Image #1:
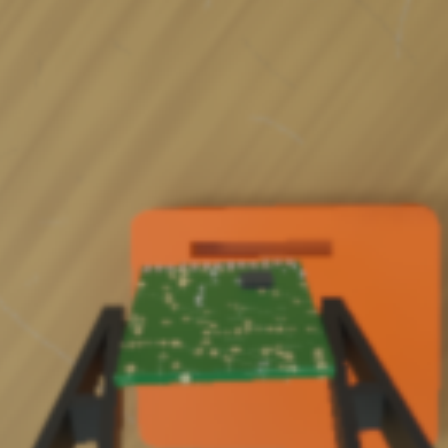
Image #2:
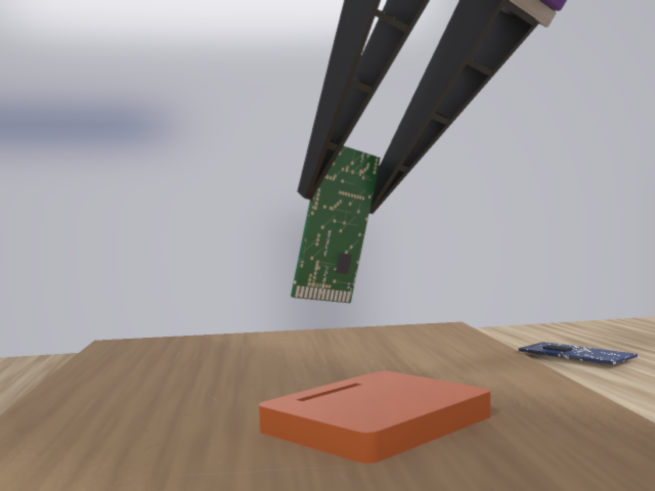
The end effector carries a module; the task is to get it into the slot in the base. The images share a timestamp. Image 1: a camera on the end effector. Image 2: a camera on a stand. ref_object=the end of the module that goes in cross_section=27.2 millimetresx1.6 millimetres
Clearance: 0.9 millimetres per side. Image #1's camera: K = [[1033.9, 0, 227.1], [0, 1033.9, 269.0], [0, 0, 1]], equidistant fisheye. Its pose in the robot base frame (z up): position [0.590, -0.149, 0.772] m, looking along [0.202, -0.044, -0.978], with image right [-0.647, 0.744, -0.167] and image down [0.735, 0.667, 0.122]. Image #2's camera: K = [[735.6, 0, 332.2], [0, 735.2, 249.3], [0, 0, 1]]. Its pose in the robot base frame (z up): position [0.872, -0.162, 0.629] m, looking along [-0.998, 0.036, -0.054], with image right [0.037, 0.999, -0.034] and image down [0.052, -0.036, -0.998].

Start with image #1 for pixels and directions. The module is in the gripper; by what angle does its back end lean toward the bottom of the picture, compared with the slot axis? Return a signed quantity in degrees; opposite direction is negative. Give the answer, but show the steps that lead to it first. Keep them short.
Tip at [220, 266]
50 mm back along its center line: [225, 372]
If it were straight, that would be at [151, 315]
The difference has a component of 57.2 px toward the bottom of the picture
At about 7.89 px/mm, that's 57.2 / 7.89 = 7.2 mm
Its back end leans asin(7.2 / 50) = 8° that way, so its tip points toward the top of the picture
Final answer: 8
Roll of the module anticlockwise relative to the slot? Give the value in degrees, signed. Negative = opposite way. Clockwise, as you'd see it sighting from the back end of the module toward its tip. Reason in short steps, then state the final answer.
Across its tip, its midline runs from [141, 270] to [300, 263]
Matched to the slot, that would run from [141, 270] to [300, 263]
So it's rolled about 0°
Final answer: 0
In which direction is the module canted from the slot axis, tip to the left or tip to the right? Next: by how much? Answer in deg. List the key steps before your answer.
Tip at [220, 266]
50 mm back along its center line: [225, 372]
If it were straight, that would be at [151, 315]
The difference has a component of 71.8 px to the right
At about 7.88 px/mm, that's 71.8 / 7.88 = 9.1 mm
Its back end leans asin(9.1 / 50) = 10° that way, so its tip points to the left
Final answer: Left, 10°
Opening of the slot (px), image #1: [260, 249]
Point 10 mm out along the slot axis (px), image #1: [252, 254]
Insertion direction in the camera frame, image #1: [0.17, -0.12, 0.98]
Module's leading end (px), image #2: [321, 300]
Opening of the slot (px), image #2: [330, 391]
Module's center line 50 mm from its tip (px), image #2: [351, 153]
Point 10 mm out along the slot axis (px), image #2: [329, 362]
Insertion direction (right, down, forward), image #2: [0.03, 1.00, 0.05]
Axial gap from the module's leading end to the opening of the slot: 31.5 mm
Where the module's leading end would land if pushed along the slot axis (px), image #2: [324, 393]
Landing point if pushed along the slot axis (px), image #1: [248, 248]
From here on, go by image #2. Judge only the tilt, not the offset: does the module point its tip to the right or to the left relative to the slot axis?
Left
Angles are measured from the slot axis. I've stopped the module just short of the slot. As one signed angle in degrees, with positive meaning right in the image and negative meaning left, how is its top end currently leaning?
13°
